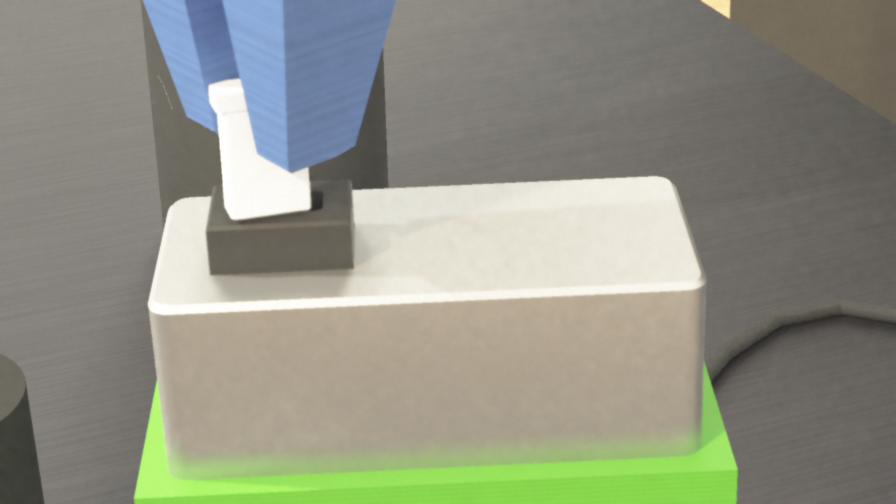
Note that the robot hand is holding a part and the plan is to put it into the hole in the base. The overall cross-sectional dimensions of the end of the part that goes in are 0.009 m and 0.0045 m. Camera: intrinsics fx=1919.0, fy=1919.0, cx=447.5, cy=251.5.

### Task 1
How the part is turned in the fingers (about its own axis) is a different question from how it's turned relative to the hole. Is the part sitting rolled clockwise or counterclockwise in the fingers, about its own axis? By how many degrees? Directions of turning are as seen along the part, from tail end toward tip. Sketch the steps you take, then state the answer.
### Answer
Across its tip, its midline runs from x=228, y=214 to x=307, y=204
Square in the fingers, that would run from x=235, y=219 to x=300, y=198
So it's rolled about 24° clockwise
Answer: 24 degrees clockwise
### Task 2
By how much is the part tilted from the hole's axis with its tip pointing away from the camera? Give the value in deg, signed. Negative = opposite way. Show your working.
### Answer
If it were straight, the part would be seen about 65° from end-on
It's seen about 69° from end-on
Its tail end leans 69 - 65 = 4° away from the camera, so its tip points towards the camera
Answer: -4
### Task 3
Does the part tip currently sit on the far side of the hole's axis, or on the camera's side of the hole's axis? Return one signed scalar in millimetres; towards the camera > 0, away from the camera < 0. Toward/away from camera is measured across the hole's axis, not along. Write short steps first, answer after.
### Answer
Tip at x=268, y=209, hole at x=280, y=202
Gap along the axis ≈ 0.3 mm
Pushed straight in, it lands at x=268, y=212
Its miss has a component of 8.8 px towards the camera
Scale that way ≈ 3.79 px/mm
Offset = 8.8 / 3.79 = 2.3 mm
Answer: +2.3
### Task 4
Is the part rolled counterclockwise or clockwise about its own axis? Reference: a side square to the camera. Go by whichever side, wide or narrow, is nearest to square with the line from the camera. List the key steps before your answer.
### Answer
Across its tip, its midline runs from x=228, y=214 to x=307, y=204
Square to the camera, that would run from x=227, y=212 to x=308, y=206
So it's rolled about 10° counterclockwise
Answer: counterclockwise
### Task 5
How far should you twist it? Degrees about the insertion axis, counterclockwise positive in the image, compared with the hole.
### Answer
-15
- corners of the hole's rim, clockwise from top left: x=238, y=194, x=323, y=190, x=322, y=210, x=235, y=214
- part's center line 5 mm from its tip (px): x=265, y=167
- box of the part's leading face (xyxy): [224, 197, 311, 221]
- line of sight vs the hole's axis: 65 degrees
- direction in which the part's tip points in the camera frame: [0.03, 0.92, 0.38]
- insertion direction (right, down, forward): [0.03, 0.89, 0.45]
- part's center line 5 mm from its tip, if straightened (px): x=264, y=168
